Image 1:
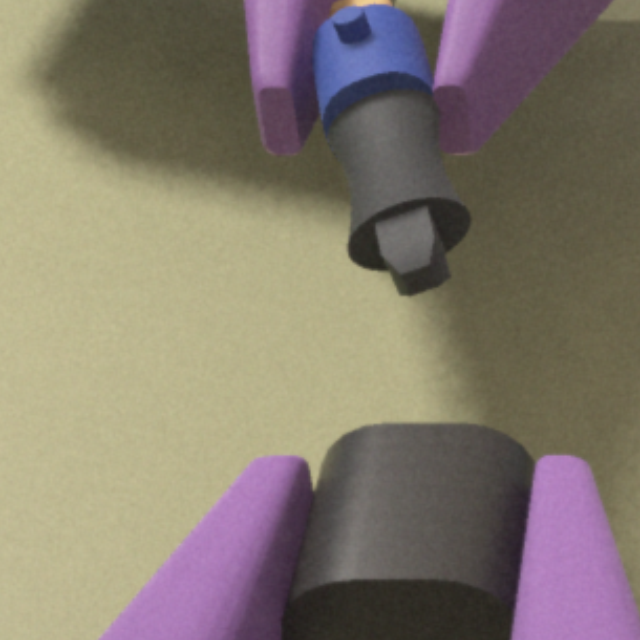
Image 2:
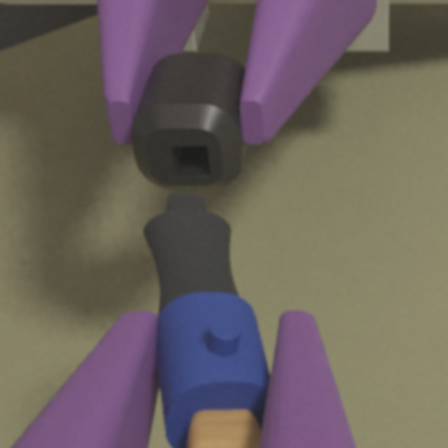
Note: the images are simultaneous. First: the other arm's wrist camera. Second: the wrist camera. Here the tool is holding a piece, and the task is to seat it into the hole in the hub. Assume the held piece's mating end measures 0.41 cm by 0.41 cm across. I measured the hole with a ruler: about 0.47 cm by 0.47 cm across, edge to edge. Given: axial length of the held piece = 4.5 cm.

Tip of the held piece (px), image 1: (419, 280)
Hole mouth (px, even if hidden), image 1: (426, 483)
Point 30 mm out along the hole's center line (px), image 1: (470, 234)
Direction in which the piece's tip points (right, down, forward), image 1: [0.24, 0.56, -0.79]
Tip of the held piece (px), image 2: (182, 201)
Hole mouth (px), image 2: (190, 161)
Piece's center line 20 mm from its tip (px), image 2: (202, 311)
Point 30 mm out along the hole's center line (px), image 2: (150, 315)
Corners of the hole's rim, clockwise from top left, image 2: (170, 146), (206, 146), (210, 176), (175, 176)
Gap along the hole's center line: 16 mm
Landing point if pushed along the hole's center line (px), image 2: (201, 127)
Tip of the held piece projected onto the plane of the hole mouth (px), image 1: (389, 424)
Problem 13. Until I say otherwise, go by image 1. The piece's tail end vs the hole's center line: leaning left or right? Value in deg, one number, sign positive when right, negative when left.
-14.4
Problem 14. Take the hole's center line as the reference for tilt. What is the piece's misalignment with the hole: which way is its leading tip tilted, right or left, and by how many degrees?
Right, 14.4 degrees
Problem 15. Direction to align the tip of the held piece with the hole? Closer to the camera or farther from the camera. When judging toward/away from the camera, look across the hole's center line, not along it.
Farther
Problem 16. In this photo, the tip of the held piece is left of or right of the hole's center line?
Left
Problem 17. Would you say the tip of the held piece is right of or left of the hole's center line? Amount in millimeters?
3 mm left
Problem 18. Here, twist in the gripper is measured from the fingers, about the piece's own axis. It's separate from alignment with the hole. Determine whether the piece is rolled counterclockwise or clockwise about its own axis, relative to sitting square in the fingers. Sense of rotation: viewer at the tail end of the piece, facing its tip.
Clockwise
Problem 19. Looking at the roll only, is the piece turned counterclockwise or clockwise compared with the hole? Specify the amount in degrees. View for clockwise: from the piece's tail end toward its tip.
13.4 degrees clockwise
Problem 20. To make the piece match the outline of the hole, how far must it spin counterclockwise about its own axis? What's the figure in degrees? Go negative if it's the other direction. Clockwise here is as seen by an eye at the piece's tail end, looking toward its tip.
+13.4
